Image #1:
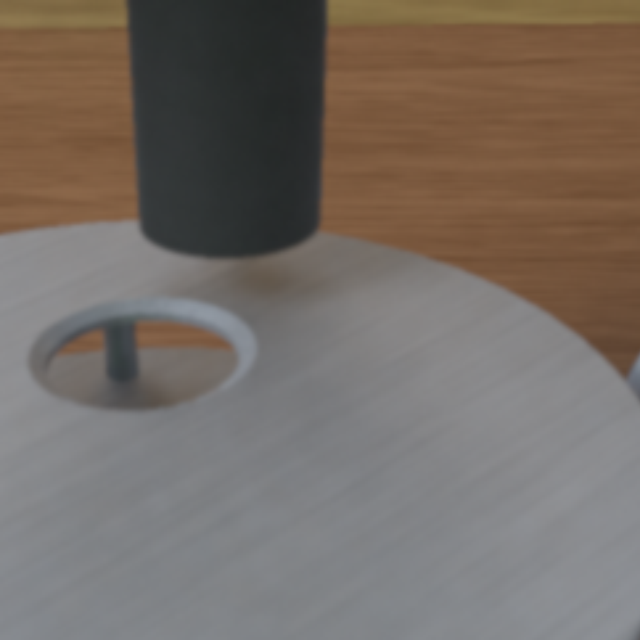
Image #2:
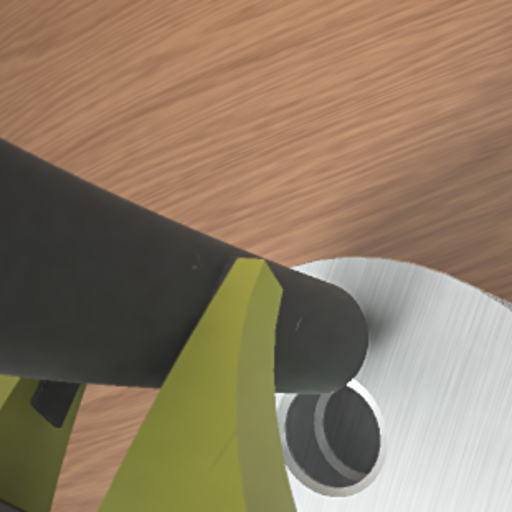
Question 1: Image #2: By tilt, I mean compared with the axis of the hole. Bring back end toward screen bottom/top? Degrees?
Toward screen bottom, 2°
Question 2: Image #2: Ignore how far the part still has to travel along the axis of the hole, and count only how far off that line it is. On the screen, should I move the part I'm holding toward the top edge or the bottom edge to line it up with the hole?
bottom
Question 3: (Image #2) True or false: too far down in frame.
False
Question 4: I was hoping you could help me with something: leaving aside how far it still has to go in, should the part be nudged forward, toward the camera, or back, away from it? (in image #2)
back
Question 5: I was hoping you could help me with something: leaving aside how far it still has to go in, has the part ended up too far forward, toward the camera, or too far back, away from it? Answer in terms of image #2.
forward
